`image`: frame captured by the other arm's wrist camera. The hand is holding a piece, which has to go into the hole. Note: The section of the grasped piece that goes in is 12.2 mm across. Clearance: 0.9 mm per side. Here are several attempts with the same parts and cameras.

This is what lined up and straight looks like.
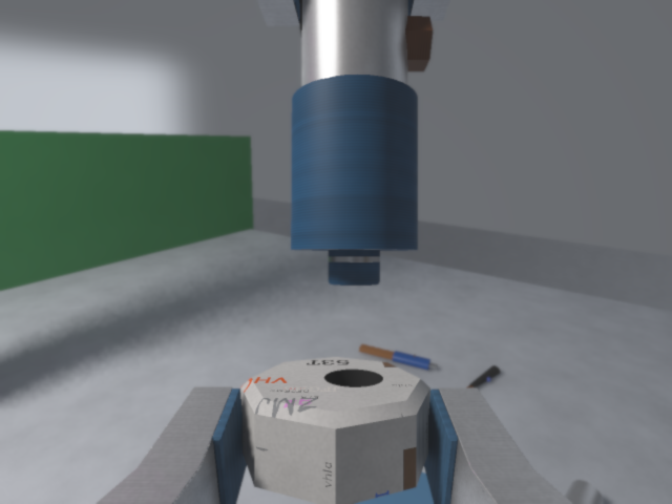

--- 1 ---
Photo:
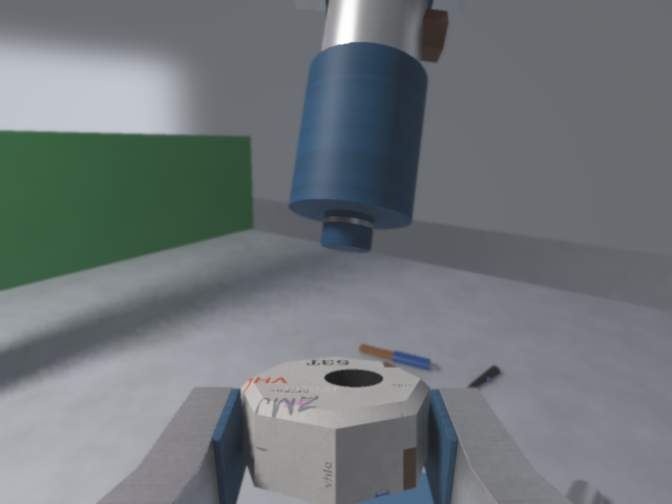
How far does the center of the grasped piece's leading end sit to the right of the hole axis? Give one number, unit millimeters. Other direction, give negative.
-2
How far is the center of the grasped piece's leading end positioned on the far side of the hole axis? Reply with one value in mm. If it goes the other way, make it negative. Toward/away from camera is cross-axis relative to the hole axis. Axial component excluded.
1
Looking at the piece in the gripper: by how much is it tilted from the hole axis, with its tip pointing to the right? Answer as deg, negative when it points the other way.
-7
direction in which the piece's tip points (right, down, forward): [-0.13, 0.98, -0.11]
